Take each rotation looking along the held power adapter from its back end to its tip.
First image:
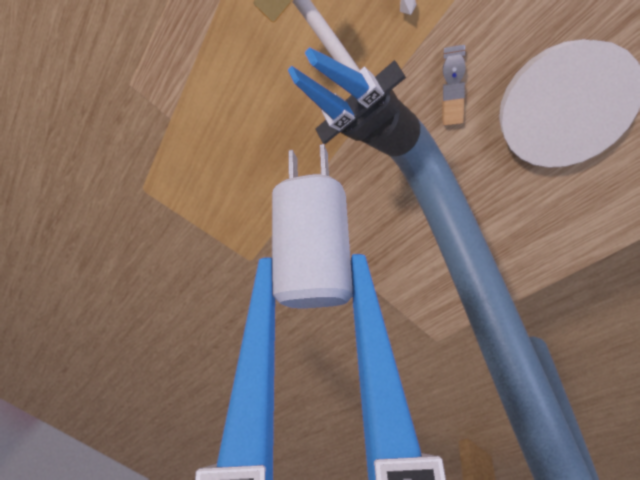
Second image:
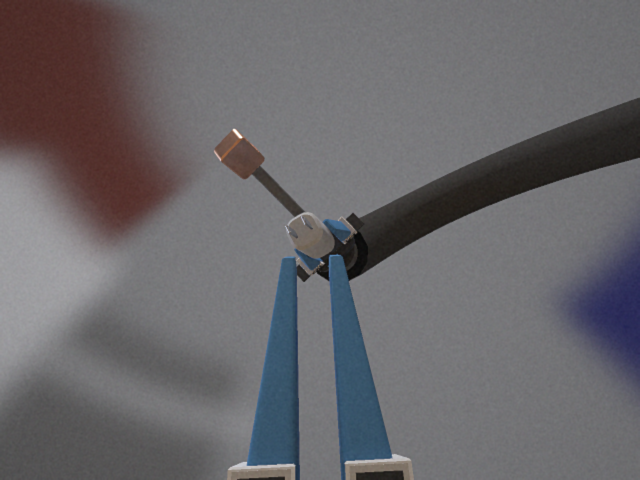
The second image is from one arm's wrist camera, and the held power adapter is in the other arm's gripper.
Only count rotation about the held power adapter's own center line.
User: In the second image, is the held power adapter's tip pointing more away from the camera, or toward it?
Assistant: Toward

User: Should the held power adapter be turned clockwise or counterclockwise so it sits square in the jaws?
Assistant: Clockwise

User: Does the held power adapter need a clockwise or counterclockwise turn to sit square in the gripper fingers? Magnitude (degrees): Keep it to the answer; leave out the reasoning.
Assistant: 14.9 deg clockwise
